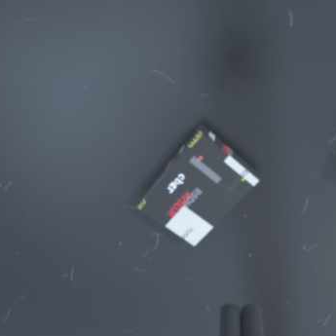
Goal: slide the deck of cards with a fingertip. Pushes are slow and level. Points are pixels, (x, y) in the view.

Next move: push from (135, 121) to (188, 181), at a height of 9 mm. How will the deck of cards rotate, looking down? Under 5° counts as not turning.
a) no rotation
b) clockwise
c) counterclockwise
a
